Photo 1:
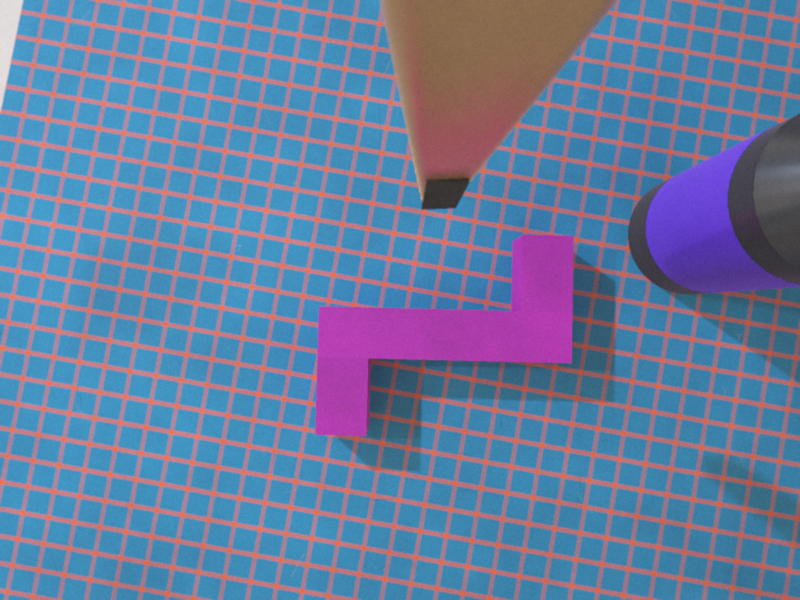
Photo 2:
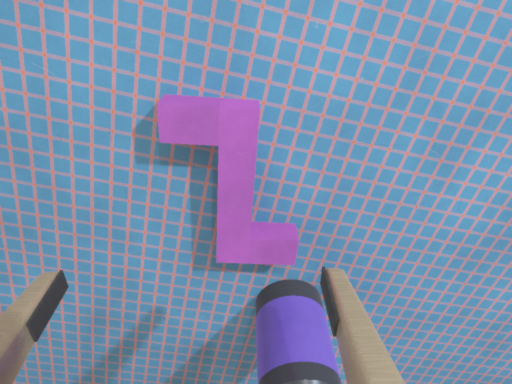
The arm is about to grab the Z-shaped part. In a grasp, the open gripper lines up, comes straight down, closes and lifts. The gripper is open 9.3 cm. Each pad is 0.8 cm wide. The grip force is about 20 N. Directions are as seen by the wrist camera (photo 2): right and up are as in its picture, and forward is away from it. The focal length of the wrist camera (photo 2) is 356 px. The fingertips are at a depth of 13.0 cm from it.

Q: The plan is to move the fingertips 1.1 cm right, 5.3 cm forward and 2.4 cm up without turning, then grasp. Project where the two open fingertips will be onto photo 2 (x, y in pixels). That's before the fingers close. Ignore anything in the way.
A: (143, 205) and (324, 203)

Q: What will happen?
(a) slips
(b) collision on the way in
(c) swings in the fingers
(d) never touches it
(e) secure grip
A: d

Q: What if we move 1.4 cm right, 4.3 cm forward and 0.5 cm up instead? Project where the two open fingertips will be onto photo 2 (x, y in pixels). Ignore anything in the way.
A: (141, 247) and (333, 245)

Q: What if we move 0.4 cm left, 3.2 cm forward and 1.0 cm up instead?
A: (93, 239) and (298, 237)

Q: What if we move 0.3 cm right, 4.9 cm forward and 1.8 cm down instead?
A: (124, 290) and (309, 287)

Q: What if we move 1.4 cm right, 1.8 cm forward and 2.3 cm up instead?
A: (122, 213) and (345, 211)
